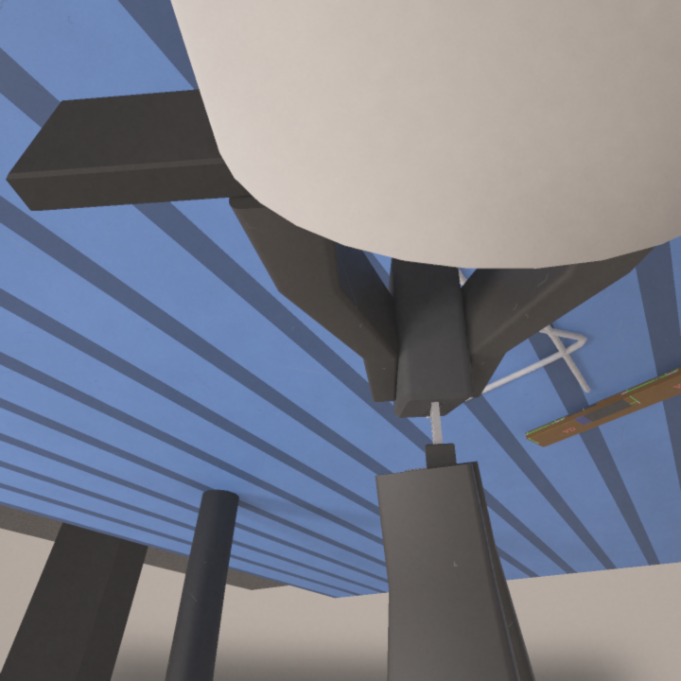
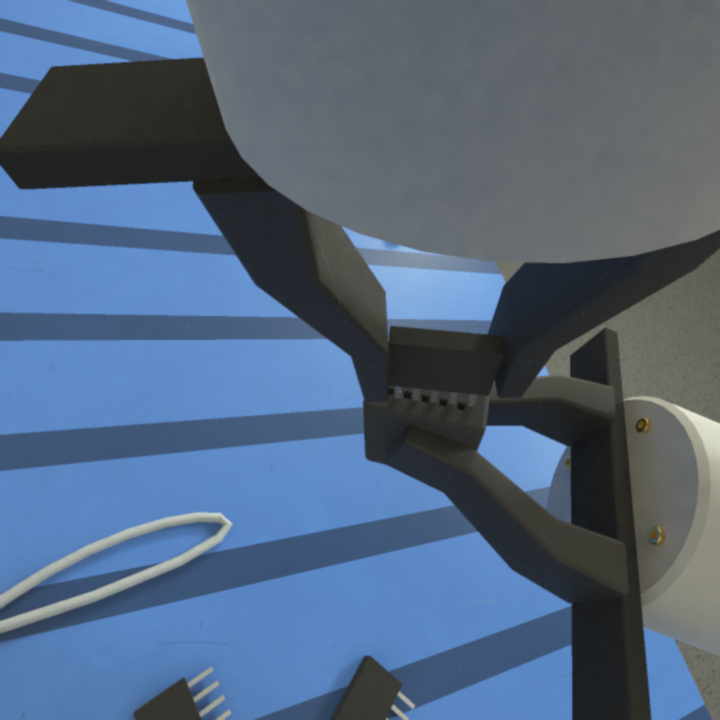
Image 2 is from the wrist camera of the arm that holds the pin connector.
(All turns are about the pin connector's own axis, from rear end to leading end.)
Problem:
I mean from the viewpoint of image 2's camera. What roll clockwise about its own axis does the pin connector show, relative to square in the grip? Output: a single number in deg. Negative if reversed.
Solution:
+8
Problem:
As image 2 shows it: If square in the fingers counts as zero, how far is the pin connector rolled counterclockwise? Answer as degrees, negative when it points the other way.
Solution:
-8
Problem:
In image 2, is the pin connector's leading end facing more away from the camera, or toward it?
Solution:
Away
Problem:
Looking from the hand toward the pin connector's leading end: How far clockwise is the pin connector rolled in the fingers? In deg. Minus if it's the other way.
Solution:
+8
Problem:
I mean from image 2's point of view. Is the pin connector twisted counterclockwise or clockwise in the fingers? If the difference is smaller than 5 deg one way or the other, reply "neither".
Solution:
Clockwise
